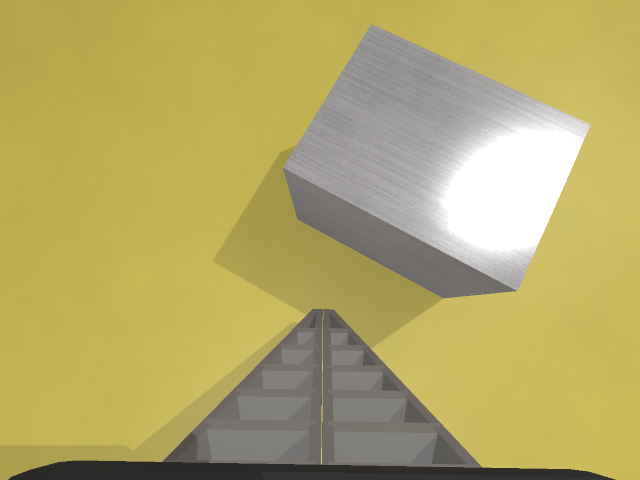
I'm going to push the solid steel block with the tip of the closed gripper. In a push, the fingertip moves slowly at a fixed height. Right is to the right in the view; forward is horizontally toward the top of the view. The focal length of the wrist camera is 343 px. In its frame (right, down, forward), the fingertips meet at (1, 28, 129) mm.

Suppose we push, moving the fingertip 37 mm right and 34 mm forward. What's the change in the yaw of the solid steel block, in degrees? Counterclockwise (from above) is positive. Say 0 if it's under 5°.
22

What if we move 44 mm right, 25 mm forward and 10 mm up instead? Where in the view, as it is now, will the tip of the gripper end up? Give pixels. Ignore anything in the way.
(444, 245)
